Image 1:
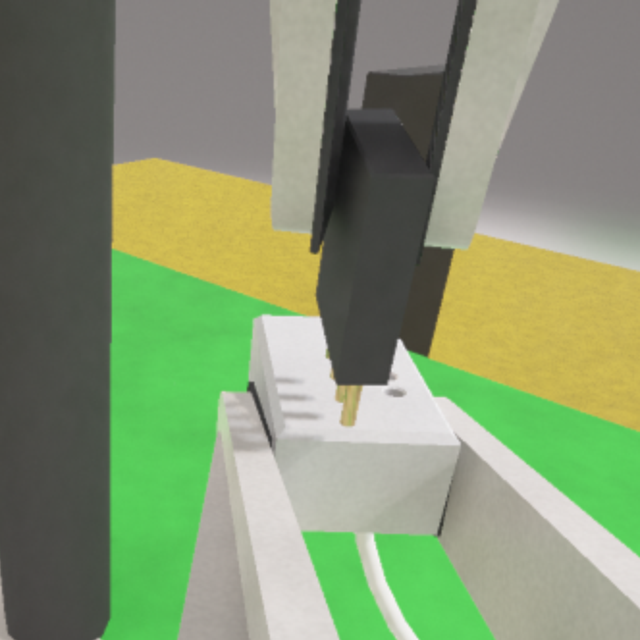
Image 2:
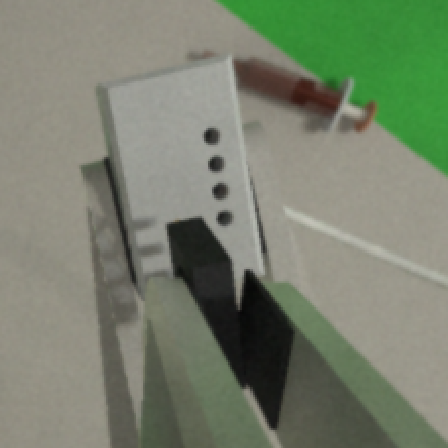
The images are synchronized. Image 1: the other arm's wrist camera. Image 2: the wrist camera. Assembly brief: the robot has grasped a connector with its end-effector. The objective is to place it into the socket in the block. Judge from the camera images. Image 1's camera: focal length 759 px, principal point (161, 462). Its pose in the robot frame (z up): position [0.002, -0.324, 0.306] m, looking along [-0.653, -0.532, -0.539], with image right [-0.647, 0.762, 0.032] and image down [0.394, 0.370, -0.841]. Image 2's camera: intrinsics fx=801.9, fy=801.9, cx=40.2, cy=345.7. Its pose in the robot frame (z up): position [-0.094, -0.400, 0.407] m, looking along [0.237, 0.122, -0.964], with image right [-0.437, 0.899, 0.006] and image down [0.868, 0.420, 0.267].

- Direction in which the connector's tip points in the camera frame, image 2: [-0.01, -0.41, 0.91]
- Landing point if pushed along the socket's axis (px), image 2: (180, 260)
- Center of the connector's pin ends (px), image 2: (183, 263)
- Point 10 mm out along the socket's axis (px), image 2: (229, 181)
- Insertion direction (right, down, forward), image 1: [-0.02, 0.84, 0.54]
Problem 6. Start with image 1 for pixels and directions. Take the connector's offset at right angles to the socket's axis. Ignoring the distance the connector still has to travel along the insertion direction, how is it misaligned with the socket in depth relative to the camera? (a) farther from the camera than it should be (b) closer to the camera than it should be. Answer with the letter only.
b
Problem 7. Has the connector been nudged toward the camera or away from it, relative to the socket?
Toward it
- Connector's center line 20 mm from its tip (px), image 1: (364, 247)
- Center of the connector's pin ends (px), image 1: (339, 387)
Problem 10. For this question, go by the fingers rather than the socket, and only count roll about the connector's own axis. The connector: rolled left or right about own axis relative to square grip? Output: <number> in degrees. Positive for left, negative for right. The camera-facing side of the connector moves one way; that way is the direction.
-14
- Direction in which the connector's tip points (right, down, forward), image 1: [0.01, 0.76, 0.65]
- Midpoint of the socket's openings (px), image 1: (382, 368)
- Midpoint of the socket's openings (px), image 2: (217, 177)
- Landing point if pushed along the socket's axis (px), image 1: (335, 409)
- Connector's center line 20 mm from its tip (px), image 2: (204, 301)
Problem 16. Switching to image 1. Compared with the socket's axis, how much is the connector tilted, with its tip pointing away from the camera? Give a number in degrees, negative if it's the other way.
+8
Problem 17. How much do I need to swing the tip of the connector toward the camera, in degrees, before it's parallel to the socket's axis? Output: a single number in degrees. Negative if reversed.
+8
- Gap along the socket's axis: 3.3 mm
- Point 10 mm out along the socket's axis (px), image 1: (394, 305)
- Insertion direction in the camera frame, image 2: [0.00, -0.27, 0.96]
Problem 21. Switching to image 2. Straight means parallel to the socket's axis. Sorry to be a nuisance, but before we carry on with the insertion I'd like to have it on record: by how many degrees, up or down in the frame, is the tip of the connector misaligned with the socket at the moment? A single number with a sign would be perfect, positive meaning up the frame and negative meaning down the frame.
+8°
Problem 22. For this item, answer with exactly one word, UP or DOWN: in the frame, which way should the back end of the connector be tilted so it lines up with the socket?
UP
